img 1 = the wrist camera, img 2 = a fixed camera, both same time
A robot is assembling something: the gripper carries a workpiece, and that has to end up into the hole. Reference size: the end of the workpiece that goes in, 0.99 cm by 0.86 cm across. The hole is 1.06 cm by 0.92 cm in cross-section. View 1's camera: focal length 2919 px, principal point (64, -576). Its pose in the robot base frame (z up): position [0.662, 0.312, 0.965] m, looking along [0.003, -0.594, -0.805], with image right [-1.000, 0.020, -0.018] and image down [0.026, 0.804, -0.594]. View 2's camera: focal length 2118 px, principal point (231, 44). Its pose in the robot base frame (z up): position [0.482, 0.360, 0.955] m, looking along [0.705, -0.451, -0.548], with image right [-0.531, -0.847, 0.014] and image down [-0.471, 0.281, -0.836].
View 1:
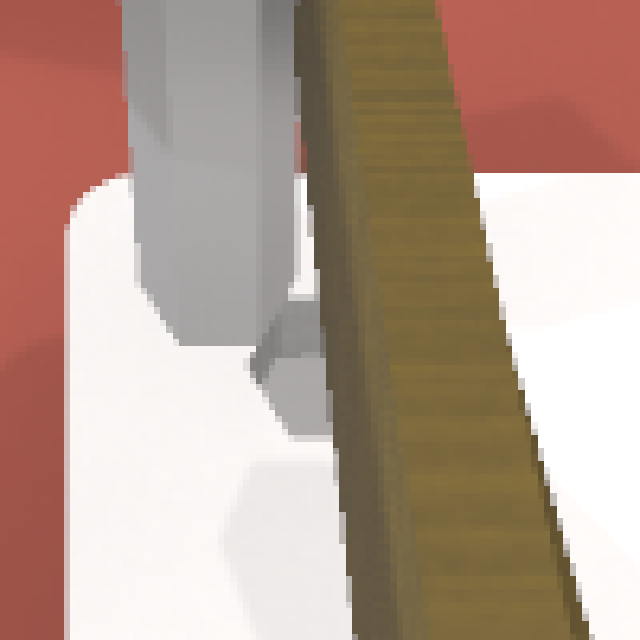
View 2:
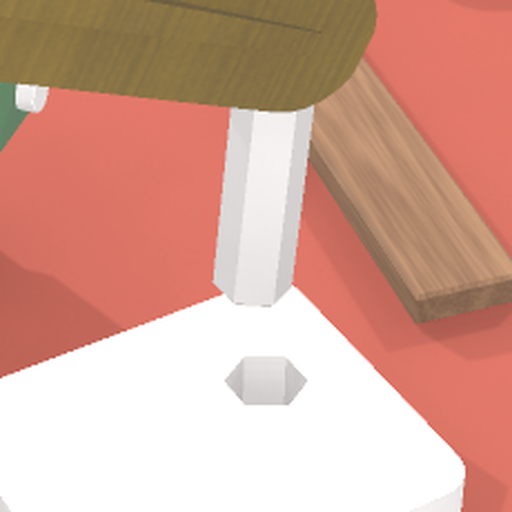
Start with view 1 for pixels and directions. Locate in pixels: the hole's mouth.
(327, 365)

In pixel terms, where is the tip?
(217, 285)

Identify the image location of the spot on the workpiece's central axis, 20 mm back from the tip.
(213, 128)

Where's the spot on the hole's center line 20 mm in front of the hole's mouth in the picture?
(346, 253)

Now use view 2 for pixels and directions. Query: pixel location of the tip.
(251, 288)

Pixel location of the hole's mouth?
(266, 380)

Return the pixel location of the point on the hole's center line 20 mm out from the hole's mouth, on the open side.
(269, 256)

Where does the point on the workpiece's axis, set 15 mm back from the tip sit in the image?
(263, 188)

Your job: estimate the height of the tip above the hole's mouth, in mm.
9 mm

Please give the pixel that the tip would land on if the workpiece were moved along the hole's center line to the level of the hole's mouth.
(250, 341)

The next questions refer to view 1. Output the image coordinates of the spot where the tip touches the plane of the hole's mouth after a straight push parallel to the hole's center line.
(214, 332)

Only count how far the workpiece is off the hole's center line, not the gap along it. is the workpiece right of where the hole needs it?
no

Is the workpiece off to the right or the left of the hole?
It's off to the left.

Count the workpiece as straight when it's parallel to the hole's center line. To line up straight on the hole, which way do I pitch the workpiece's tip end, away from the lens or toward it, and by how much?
Away from the lens, 6°

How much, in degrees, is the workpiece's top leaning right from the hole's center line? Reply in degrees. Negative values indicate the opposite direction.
-3

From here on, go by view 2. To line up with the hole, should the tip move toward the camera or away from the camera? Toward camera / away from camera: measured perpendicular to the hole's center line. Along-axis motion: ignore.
toward

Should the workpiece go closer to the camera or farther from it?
Closer
